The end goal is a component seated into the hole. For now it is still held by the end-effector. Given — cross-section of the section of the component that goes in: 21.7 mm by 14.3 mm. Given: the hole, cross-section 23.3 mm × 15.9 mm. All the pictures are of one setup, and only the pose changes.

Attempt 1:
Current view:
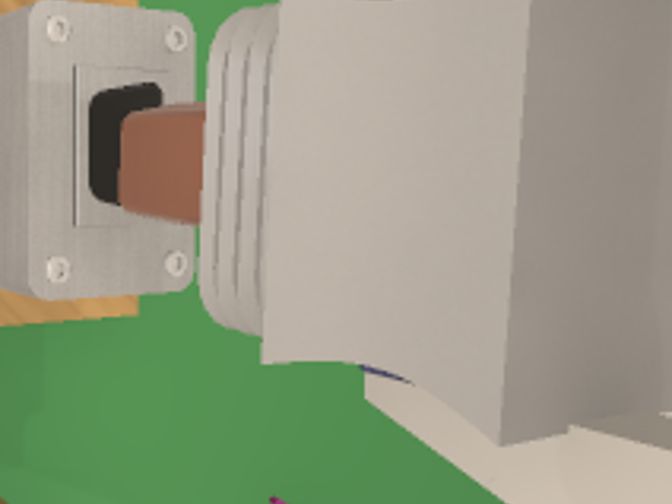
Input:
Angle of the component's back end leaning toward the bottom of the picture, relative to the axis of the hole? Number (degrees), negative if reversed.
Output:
4
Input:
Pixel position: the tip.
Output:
(151, 162)

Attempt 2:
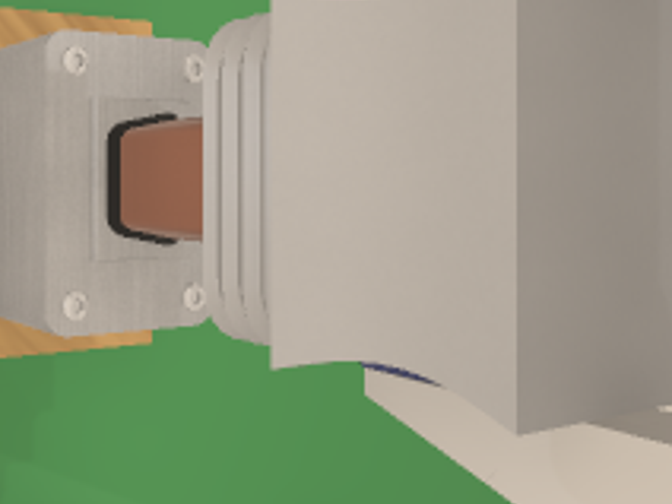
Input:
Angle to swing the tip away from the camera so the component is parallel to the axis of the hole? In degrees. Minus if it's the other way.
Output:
0
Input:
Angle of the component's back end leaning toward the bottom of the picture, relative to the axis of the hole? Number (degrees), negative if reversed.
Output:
0
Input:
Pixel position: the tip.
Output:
(150, 179)

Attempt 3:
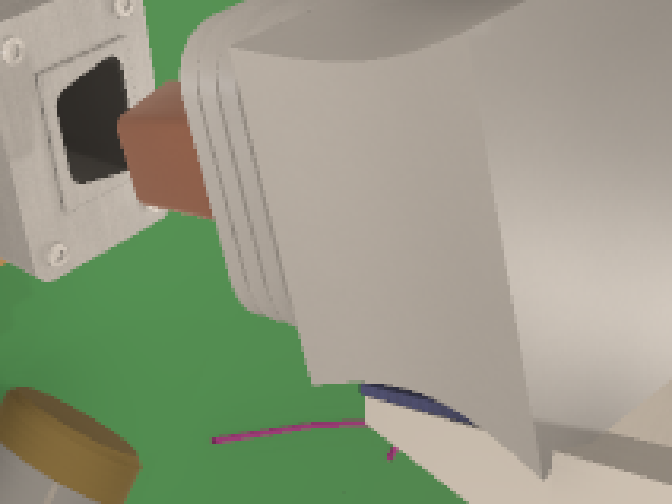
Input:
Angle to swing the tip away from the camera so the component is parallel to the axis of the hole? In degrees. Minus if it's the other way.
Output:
-8
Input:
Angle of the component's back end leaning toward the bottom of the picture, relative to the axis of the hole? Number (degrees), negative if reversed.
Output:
-6
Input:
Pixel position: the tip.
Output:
(156, 148)

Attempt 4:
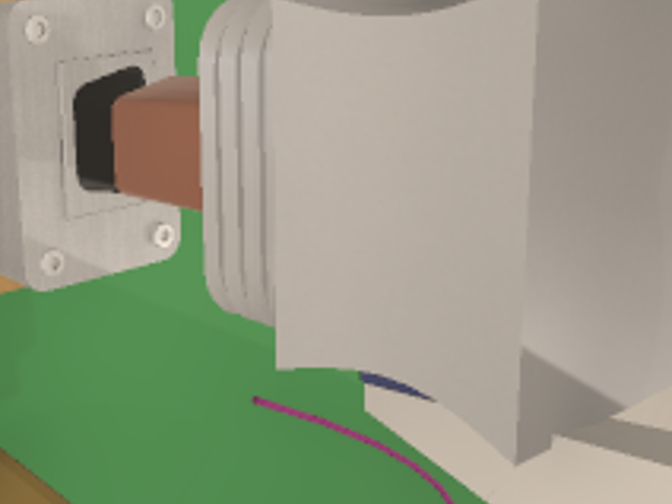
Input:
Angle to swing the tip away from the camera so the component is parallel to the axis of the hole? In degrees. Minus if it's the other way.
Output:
0
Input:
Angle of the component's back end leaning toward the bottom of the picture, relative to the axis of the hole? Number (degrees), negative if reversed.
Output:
0
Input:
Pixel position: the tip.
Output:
(144, 141)

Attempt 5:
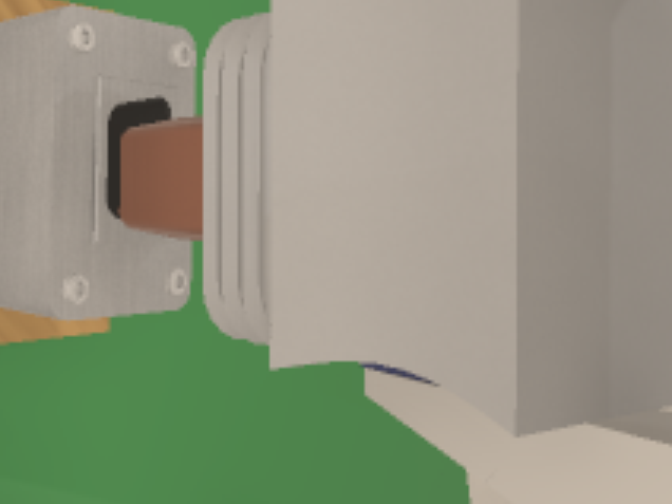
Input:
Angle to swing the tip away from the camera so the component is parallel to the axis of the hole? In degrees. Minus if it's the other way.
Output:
-11
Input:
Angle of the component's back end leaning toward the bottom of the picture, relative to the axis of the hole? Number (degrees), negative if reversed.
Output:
0
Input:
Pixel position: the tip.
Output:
(150, 178)

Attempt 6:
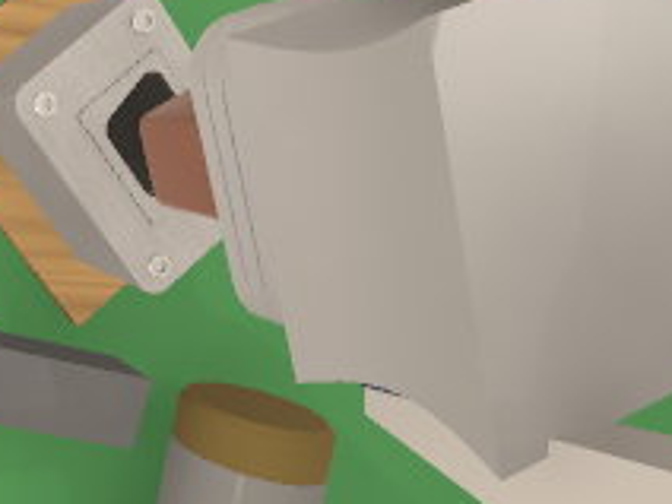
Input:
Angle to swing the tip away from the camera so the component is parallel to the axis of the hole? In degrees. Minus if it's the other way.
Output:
0
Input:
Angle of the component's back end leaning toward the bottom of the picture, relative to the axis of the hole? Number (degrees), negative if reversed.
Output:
0
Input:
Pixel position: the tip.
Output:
(179, 151)
